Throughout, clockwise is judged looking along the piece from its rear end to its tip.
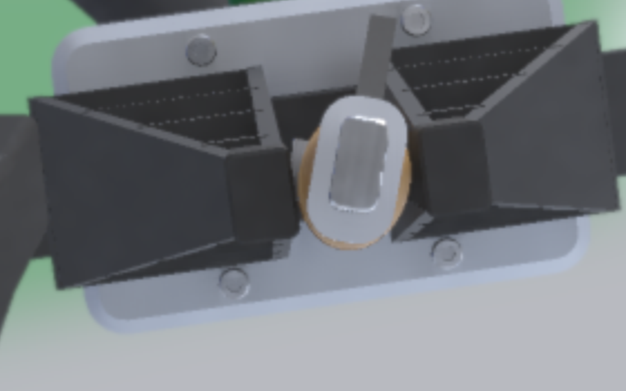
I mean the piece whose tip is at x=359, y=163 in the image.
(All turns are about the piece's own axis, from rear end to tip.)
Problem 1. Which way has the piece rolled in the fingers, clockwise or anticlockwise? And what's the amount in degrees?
18° anticlockwise
